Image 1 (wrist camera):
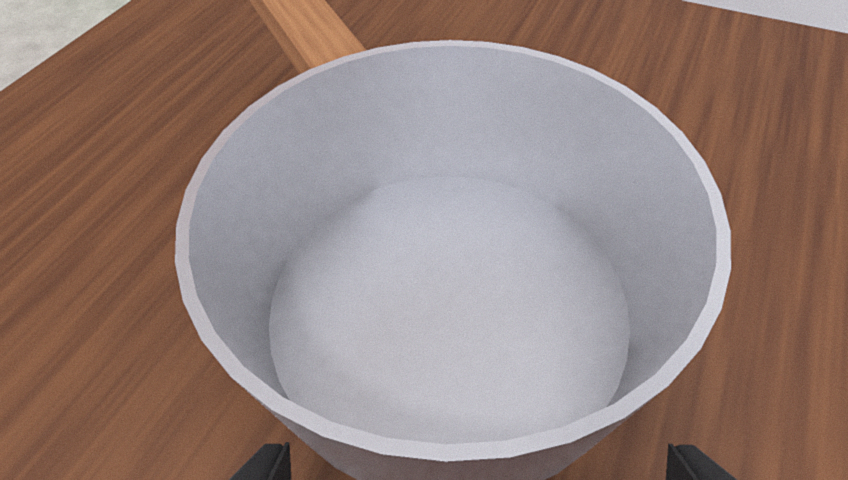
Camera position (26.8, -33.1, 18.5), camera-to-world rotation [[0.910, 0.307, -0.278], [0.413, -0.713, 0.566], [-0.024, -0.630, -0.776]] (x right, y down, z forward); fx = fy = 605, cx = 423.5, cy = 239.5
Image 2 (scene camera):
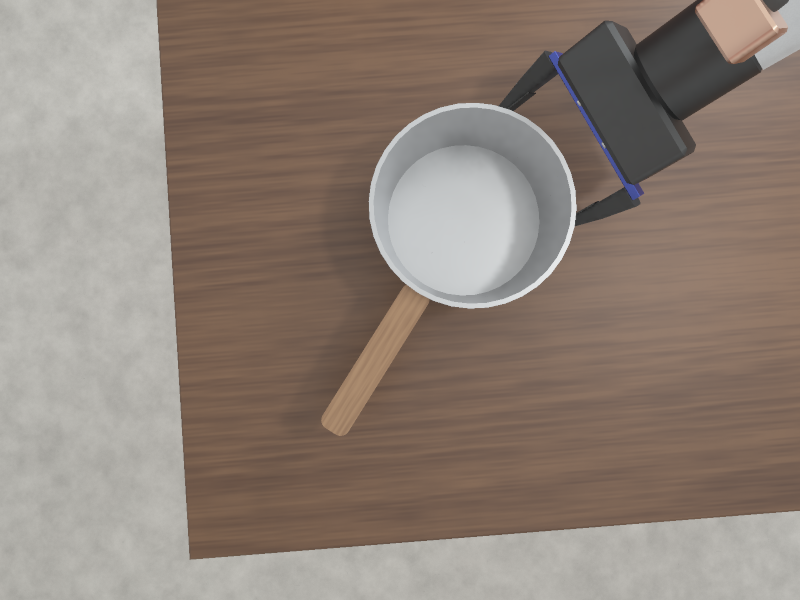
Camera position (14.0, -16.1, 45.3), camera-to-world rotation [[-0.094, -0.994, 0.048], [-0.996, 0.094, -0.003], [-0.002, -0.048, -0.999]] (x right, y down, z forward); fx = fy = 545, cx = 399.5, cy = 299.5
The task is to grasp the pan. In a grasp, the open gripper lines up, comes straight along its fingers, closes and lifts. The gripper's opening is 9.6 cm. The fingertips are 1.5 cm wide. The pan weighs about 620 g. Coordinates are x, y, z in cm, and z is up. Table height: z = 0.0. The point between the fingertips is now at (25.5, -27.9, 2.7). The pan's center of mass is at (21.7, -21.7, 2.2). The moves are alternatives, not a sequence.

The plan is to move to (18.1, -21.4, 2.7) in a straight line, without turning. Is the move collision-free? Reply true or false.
false

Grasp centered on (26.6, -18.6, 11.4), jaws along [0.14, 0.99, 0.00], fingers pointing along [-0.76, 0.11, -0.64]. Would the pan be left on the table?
Yes

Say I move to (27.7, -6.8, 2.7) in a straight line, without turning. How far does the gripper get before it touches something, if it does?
About 0.4 cm
